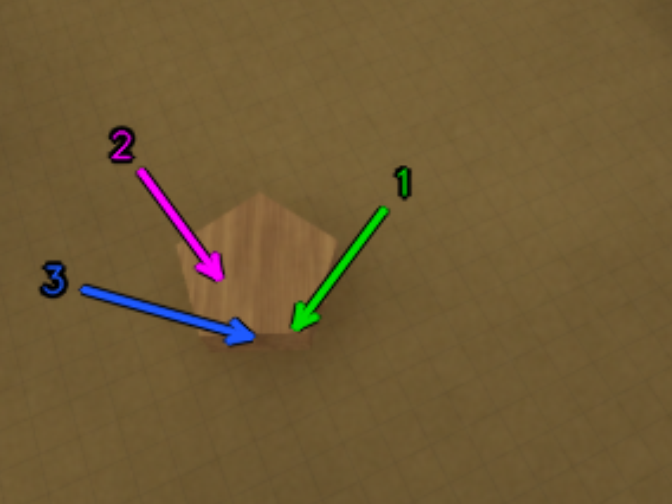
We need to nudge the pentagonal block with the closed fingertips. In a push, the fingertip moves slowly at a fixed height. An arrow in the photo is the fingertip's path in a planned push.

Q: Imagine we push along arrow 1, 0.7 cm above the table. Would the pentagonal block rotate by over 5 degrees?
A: Yes
